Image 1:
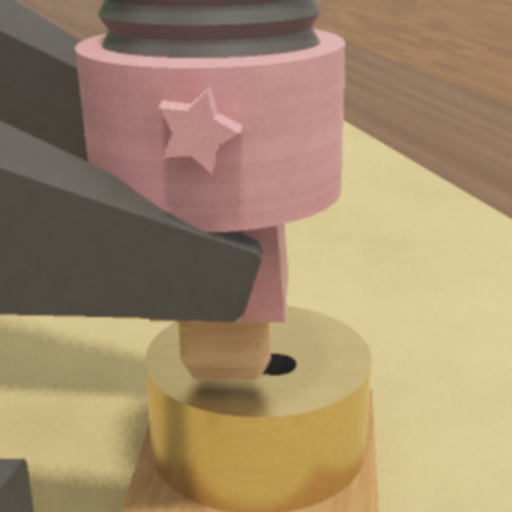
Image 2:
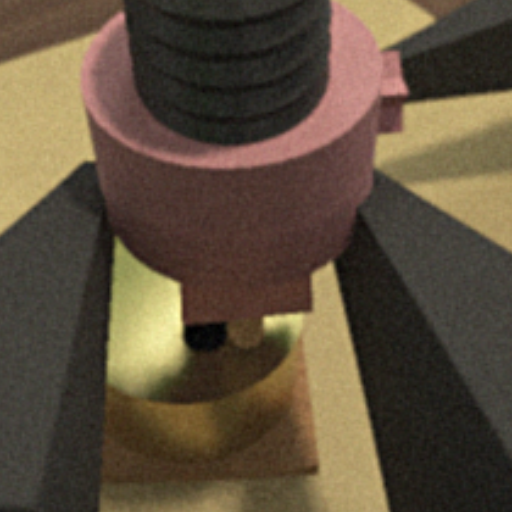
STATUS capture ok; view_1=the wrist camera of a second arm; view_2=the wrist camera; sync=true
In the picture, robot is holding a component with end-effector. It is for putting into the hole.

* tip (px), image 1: [226, 373]
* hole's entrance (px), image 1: [247, 363]
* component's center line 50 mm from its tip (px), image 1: [213, 96]
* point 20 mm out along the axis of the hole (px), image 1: [247, 267]
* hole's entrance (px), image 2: [203, 311]
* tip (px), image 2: [244, 317]
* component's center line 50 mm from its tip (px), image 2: [233, 106]
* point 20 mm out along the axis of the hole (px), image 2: [201, 238]
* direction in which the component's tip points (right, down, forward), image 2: [0.08, 0.77, 0.64]
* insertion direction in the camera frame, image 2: [0.03, 0.79, 0.62]
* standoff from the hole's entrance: 1.9 mm
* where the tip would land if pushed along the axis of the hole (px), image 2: [244, 323]
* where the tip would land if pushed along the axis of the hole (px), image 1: [226, 382]
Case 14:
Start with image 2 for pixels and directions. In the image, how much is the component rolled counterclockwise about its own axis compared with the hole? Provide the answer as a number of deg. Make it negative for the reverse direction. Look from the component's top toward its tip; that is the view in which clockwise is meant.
+1
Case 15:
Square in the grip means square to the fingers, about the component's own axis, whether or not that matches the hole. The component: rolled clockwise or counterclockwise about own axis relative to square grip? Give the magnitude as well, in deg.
counterclockwise, 1 degree
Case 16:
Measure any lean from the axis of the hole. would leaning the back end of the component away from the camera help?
yes
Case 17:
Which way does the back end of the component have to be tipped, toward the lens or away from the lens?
Away from the lens
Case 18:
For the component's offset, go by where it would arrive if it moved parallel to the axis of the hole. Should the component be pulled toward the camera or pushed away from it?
pushed
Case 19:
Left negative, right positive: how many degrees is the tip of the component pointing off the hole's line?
3°
